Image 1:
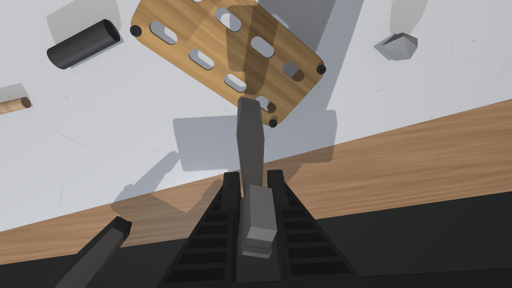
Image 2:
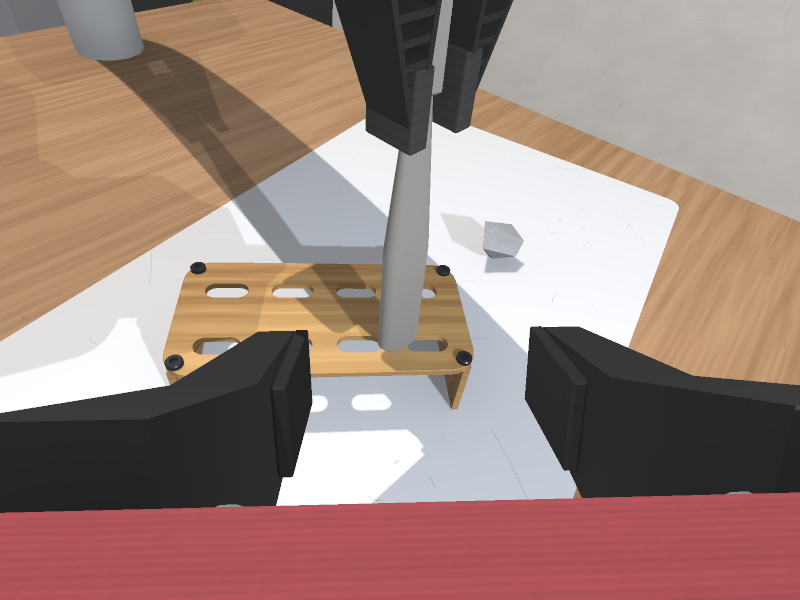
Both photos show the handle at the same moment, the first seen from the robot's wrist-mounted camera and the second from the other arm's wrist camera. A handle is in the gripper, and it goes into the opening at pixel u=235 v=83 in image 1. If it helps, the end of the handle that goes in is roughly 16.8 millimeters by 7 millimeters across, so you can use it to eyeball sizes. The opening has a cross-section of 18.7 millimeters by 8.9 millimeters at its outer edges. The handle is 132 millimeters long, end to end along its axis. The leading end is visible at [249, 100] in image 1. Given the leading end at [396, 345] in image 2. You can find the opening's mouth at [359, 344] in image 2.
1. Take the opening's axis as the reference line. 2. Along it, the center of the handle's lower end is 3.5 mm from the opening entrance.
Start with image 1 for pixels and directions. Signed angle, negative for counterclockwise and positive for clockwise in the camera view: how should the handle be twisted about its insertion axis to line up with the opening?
23°
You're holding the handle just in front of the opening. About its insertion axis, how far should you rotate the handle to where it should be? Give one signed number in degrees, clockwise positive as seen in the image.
+23°
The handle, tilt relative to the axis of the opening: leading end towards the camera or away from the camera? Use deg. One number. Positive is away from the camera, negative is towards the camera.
1
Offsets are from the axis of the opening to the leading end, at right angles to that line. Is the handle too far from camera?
Yes
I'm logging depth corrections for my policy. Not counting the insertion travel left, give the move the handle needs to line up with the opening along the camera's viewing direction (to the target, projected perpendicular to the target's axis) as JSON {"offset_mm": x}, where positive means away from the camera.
{"offset_mm": -13.1}
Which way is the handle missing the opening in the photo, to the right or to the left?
It's missing it to the right.
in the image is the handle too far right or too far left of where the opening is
too far right
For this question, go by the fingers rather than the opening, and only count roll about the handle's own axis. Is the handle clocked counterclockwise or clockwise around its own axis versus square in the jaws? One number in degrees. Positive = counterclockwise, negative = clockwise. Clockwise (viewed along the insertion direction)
-17
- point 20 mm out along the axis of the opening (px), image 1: [236, 94]
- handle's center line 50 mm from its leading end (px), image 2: [405, 254]
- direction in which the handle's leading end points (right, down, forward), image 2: [-0.06, 0.69, 0.72]
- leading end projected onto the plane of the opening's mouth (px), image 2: [395, 350]
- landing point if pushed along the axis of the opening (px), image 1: [248, 99]
